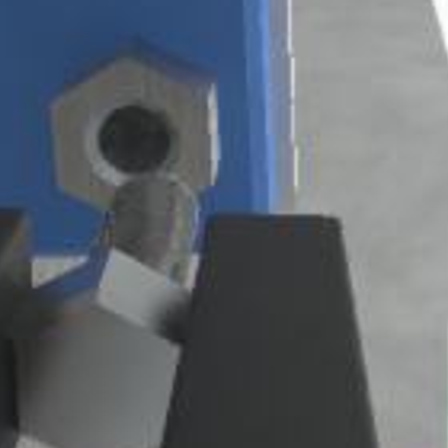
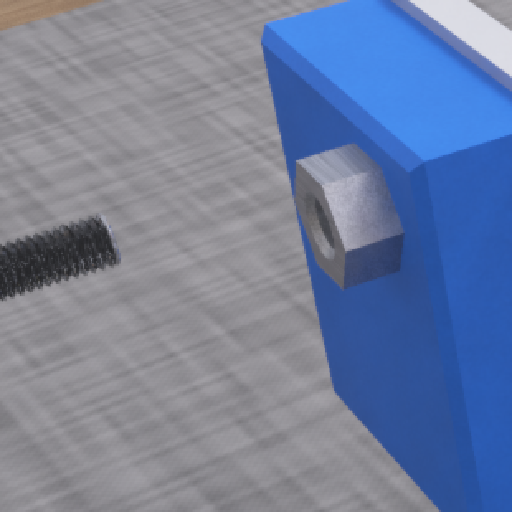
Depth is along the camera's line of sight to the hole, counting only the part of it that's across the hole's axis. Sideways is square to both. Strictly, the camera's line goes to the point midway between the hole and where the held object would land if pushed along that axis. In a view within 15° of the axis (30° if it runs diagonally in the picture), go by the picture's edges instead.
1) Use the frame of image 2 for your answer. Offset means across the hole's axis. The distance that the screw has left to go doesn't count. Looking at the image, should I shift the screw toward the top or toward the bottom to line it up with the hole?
Shift it toward the bottom of the image.
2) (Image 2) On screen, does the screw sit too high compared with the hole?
Yes
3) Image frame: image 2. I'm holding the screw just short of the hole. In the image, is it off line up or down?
up
